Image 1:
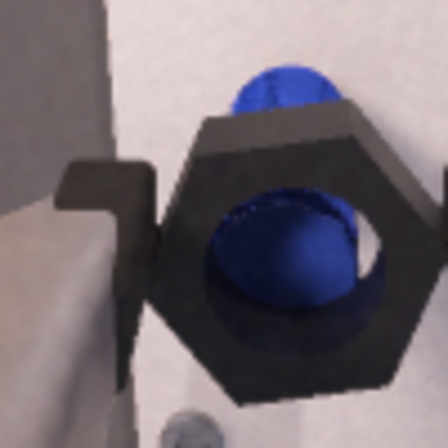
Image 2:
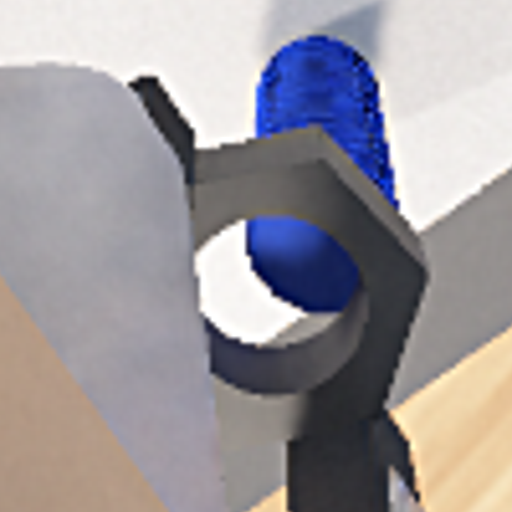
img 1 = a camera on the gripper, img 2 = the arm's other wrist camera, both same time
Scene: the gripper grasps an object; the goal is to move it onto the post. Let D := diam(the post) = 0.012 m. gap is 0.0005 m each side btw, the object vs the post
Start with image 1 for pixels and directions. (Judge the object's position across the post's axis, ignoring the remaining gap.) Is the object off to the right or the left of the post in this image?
The right

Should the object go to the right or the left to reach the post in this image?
The left

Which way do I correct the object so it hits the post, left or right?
left

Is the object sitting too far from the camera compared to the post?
No

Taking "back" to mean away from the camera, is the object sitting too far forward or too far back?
too far forward

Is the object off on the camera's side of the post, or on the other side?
the camera's side
